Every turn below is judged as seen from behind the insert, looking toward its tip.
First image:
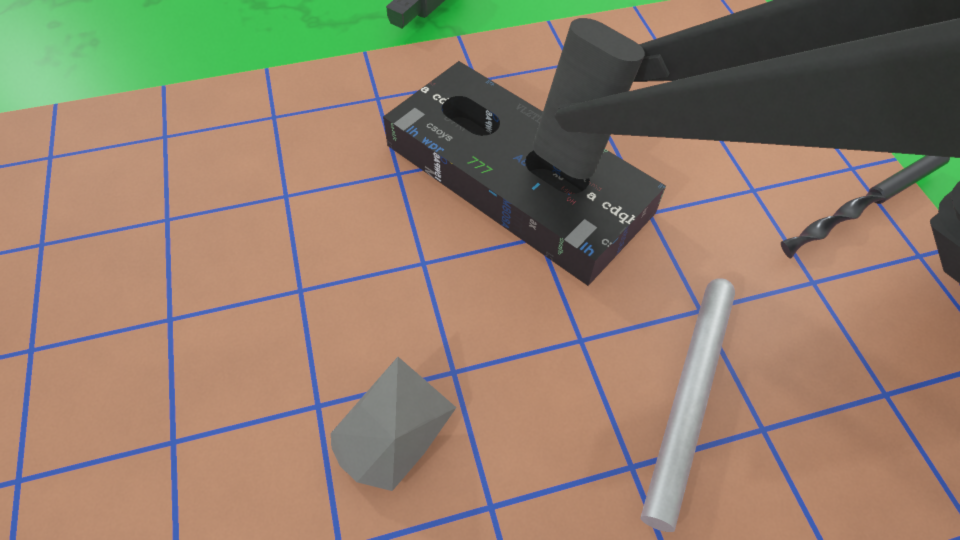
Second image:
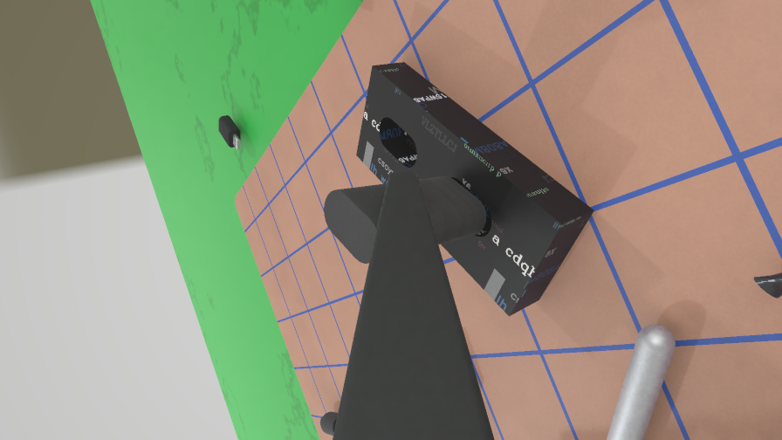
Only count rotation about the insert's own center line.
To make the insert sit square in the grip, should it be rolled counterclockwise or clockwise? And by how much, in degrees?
counterclockwise, 8°
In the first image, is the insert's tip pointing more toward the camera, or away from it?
away
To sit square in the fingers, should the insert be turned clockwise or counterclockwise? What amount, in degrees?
counterclockwise, 8°
